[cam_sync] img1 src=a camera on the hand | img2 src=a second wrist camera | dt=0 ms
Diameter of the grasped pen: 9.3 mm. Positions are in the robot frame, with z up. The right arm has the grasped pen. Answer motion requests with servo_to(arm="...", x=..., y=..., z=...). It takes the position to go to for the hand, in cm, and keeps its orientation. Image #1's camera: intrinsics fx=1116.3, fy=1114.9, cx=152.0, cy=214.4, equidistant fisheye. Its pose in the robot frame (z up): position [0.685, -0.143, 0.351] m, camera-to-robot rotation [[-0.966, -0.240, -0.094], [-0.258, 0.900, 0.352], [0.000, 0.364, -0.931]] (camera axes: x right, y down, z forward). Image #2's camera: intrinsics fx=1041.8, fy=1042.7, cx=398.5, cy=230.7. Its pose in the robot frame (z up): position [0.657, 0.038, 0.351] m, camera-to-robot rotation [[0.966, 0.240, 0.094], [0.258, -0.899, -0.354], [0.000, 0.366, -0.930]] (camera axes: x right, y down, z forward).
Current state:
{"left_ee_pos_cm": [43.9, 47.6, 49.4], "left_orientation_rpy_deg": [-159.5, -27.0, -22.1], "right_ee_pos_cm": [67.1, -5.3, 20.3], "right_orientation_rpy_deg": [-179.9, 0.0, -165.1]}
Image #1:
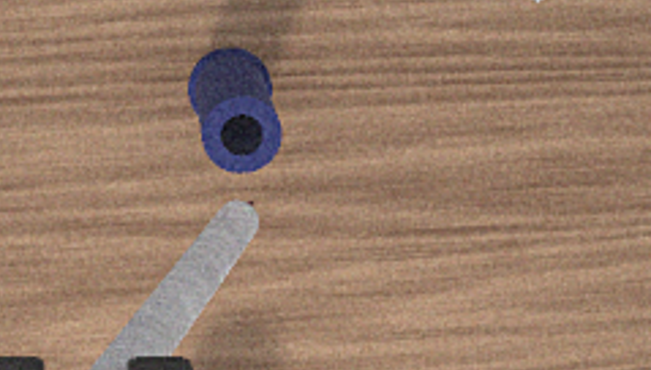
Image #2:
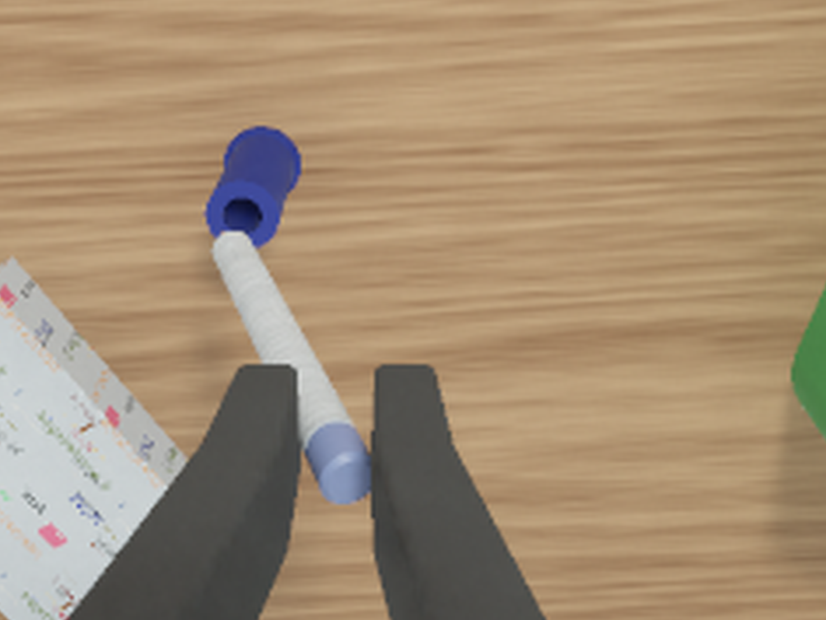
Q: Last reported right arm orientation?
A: [-179.9, 0.0, -165.1]

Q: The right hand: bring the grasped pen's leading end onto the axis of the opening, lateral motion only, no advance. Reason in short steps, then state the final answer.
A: Now at [67.1, -5.3, 20.3]
Move by [0.2, -0.7, 0.0]
x: 67.1 + 0.2 = 67.3
y: -5.3 - 0.7 = -6.0
z: 20.3 + 0.0 = 20.3
Answer: servo_to(arm="right", x=67.3, y=-6.0, z=20.3)

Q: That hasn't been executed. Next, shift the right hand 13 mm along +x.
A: servo_to(arm="right", x=68.4, y=-5.3, z=20.3)
